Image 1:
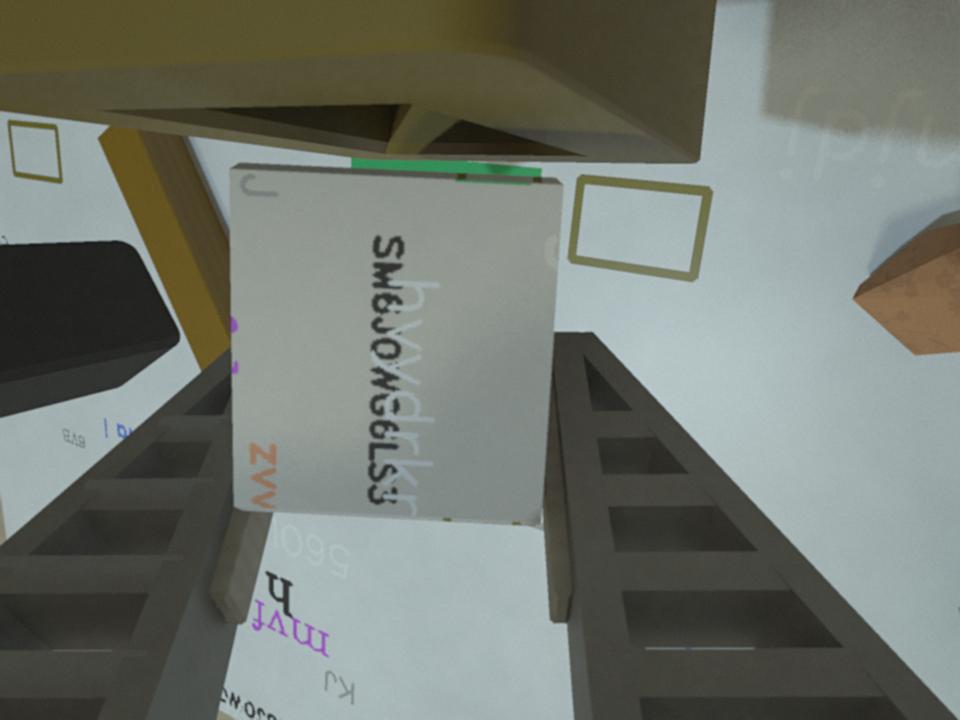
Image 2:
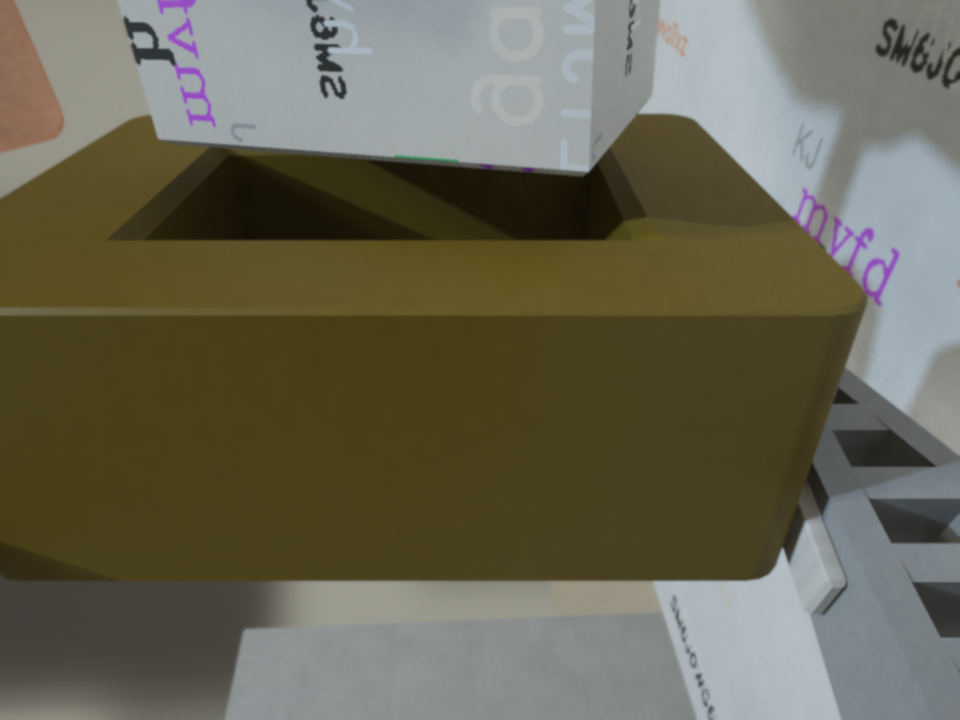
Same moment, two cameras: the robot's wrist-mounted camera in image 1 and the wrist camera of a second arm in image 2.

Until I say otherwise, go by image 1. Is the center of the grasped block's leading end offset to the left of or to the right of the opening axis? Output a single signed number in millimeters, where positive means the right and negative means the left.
+3.6
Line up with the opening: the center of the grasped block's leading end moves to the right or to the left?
left
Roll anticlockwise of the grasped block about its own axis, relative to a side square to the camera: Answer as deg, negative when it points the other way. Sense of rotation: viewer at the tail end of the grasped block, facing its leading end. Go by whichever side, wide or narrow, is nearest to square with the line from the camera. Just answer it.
+6
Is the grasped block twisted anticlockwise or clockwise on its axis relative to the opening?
clockwise
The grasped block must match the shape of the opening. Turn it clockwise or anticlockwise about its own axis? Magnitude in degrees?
anticlockwise, 22°
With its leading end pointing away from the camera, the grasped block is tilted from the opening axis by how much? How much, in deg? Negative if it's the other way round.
+3
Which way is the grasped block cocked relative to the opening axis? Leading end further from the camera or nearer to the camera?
further
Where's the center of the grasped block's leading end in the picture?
(424, 188)
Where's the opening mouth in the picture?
(392, 137)
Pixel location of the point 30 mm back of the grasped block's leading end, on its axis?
(415, 443)
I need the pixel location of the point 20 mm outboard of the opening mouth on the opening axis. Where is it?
(390, 315)
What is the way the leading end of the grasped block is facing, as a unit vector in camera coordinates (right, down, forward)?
[0.05, -0.98, -0.17]
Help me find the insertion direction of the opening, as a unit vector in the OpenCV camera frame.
[0.04, -0.97, -0.22]
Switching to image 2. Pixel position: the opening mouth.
(399, 181)
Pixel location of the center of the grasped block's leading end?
(415, 122)
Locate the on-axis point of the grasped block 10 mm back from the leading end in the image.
(405, 18)
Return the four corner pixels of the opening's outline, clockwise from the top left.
(129, 233), (226, 143), (595, 143), (639, 233)
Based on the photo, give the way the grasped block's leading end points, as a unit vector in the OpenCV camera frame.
[0.05, 0.84, 0.54]
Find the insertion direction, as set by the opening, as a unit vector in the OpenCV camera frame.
[0.00, 0.84, 0.55]
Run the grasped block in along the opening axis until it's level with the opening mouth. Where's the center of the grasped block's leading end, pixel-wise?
(418, 171)
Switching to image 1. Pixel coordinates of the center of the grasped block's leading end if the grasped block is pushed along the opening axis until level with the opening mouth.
(425, 139)
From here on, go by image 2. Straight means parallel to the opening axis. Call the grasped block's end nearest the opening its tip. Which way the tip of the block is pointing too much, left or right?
It points too much to the right.
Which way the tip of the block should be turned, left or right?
It should be turned to the left.
